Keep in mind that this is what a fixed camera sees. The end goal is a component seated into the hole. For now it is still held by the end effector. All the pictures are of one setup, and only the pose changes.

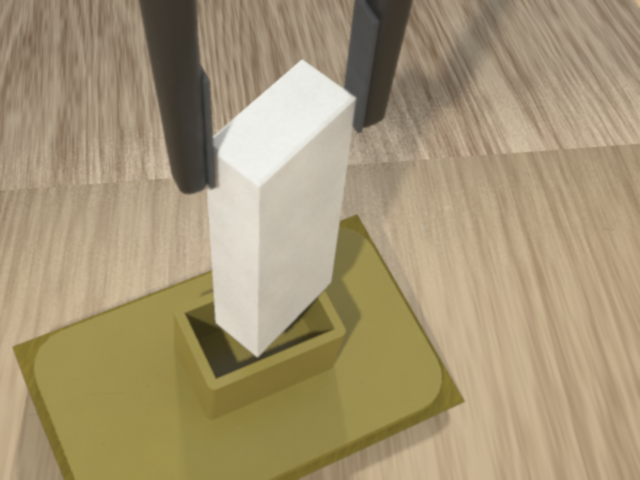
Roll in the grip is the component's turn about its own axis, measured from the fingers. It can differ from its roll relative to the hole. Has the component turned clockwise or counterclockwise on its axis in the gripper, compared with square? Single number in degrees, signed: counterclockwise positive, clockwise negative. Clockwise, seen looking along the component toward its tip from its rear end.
22.6
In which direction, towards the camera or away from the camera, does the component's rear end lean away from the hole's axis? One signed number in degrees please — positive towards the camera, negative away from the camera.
-1.0
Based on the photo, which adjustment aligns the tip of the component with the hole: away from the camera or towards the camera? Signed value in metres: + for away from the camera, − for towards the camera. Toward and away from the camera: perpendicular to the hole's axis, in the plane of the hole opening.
-0.002

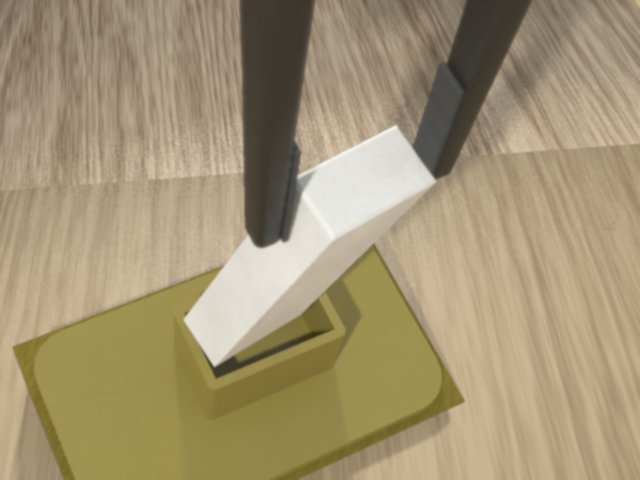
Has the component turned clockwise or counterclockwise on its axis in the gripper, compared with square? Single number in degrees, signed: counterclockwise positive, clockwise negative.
9.9
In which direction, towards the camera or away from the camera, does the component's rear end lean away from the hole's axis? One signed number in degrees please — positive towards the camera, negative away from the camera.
1.1
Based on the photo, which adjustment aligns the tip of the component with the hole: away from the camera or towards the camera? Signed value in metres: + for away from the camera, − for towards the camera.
0.003

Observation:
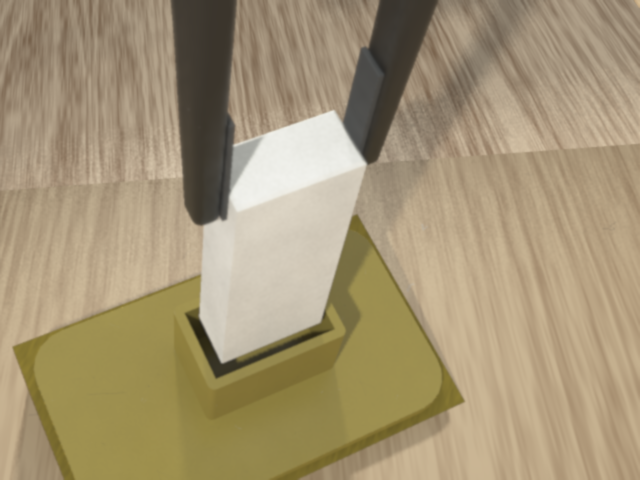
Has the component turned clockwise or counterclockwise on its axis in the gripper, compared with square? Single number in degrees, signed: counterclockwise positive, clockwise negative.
0.0
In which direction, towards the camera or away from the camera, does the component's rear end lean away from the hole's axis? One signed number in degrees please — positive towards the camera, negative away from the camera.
0.0
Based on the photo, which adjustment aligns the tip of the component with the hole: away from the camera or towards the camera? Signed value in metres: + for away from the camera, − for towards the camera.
0.000

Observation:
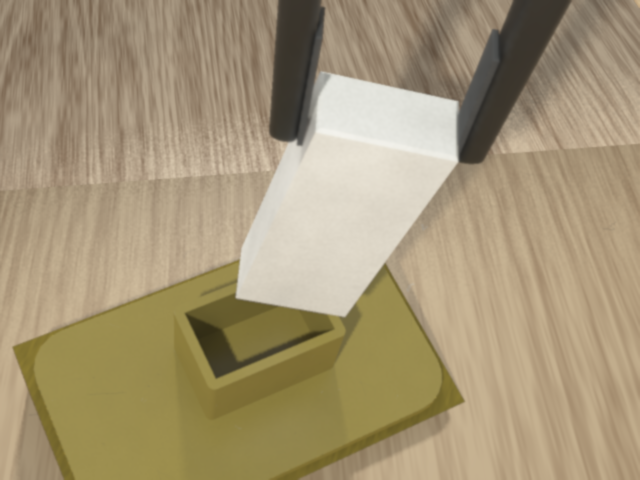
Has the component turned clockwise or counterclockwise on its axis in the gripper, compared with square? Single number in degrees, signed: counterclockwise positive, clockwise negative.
0.0
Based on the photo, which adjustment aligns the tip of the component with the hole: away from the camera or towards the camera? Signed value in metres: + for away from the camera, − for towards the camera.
-0.007

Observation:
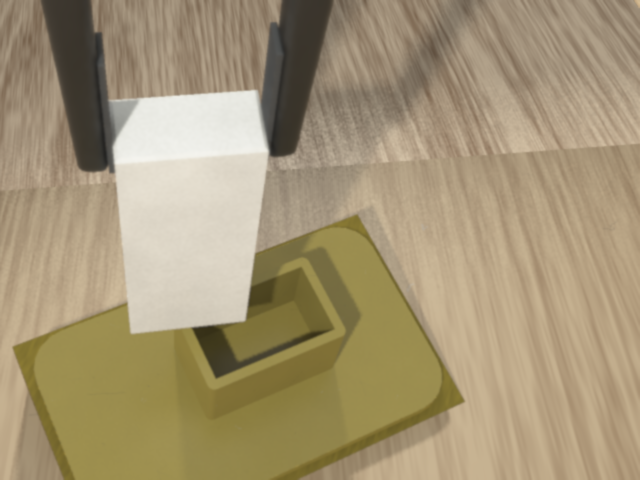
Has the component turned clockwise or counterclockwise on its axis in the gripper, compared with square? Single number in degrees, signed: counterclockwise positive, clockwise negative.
0.0
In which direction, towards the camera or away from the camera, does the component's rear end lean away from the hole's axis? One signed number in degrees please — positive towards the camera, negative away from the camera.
0.0
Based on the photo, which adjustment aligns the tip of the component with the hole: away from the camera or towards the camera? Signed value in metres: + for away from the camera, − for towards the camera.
0.001

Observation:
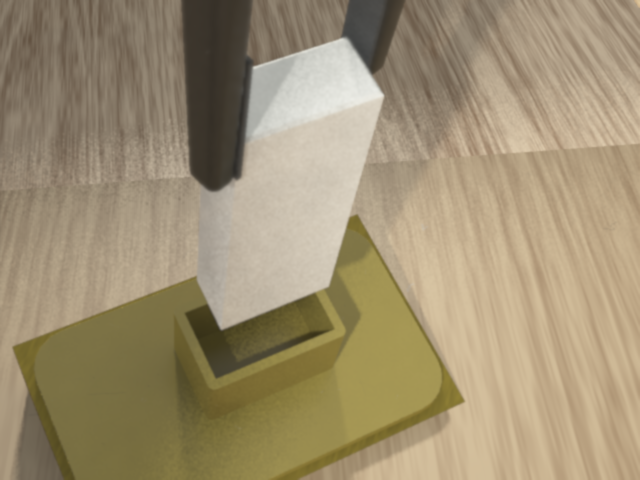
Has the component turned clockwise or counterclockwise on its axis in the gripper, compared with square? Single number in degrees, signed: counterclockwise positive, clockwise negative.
-18.3
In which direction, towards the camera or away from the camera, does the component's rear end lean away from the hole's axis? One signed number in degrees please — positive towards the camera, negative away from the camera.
0.0
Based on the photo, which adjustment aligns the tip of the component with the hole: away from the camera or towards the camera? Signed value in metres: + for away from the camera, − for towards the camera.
0.002
